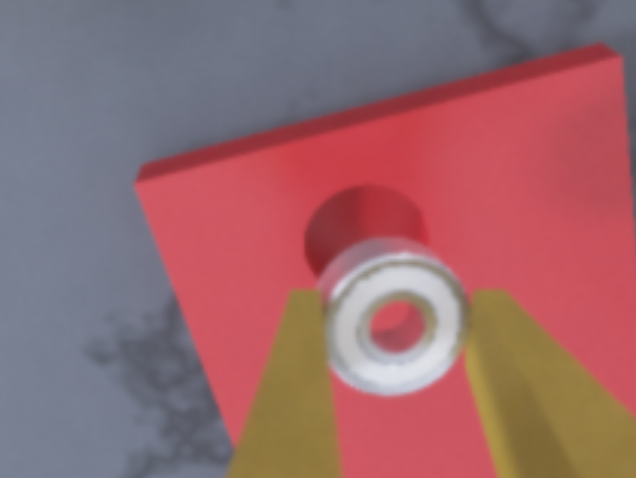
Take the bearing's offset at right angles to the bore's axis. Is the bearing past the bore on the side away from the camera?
No

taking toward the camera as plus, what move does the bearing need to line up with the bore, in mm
-2.4 mm

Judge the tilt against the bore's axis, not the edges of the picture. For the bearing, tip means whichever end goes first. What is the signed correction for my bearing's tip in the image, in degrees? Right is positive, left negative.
9°

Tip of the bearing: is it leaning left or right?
Left.

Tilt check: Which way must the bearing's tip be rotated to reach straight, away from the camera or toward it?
The tip must be rotated 6° toward the camera.

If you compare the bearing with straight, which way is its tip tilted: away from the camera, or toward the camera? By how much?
Away from the camera, 6 degrees
